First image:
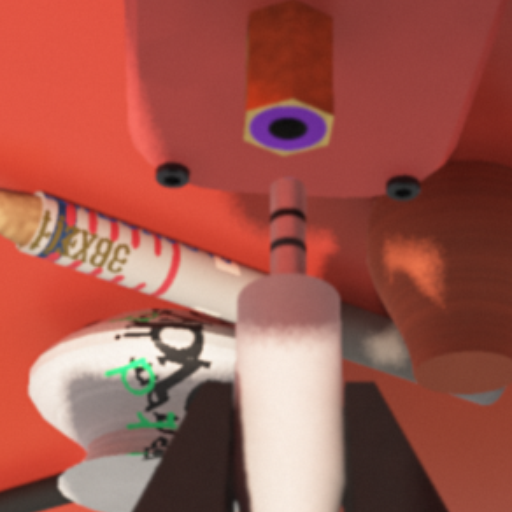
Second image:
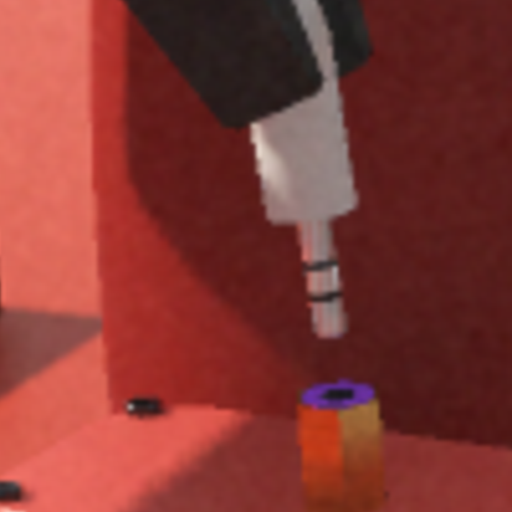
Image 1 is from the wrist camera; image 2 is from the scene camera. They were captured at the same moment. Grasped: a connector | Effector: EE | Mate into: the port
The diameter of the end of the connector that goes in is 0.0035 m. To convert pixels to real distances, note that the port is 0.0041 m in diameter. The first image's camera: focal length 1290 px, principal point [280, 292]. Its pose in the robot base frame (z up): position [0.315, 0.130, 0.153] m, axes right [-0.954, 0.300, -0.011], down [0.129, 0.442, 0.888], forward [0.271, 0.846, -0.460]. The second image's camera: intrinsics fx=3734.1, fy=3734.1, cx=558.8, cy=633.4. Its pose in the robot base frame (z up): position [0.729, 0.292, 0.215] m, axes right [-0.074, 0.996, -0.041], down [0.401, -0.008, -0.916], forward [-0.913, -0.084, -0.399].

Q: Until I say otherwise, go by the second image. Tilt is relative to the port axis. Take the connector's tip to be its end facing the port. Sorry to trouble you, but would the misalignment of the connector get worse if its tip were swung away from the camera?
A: No

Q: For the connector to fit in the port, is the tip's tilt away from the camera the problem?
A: No

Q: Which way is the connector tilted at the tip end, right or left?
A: Right

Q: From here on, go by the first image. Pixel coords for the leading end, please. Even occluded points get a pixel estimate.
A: [287, 184]

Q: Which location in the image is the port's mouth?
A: [288, 128]

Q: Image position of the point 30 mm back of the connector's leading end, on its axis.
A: [289, 456]

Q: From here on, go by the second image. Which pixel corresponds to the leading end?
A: [331, 334]

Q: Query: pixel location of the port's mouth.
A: [338, 395]

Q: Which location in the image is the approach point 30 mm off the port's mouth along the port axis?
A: [319, 129]

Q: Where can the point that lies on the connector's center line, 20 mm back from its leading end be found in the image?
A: [302, 156]

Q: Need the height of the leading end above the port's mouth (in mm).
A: 7 mm

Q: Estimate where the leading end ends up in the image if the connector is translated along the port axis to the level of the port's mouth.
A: [335, 394]

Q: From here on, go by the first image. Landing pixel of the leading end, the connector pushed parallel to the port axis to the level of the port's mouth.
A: [288, 126]
